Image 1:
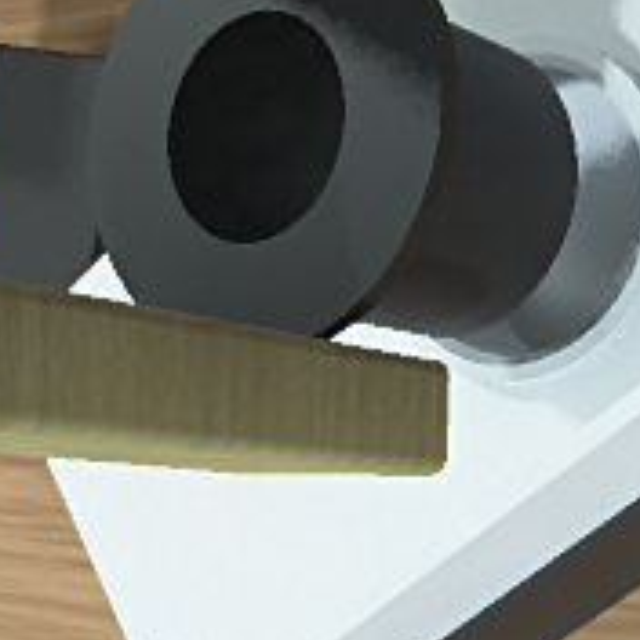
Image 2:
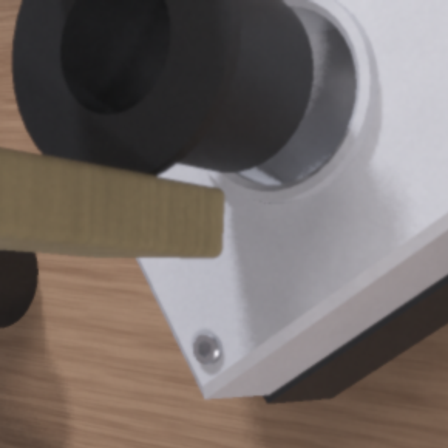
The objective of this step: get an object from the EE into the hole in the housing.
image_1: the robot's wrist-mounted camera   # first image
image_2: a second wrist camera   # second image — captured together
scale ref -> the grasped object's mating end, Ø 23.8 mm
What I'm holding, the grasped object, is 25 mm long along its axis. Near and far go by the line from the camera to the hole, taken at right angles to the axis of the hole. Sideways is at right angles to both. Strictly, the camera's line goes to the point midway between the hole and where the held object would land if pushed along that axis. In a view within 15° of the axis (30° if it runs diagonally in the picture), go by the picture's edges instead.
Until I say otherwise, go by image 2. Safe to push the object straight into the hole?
Yes. It's lined up and straight, so push it straight in.
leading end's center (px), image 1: (450, 190)
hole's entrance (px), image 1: (512, 210)
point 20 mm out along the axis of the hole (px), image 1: (375, 166)
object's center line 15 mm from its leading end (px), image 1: (339, 155)
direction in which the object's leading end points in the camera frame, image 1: [0.59, -0.02, 0.81]
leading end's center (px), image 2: (234, 82)
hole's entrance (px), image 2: (273, 95)
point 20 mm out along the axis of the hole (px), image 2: (189, 67)
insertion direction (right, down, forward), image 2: [0.59, -0.02, 0.81]
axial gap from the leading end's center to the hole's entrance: 9.7 mm
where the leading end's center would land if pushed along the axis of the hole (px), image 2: (272, 94)
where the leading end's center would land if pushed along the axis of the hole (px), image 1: (513, 210)
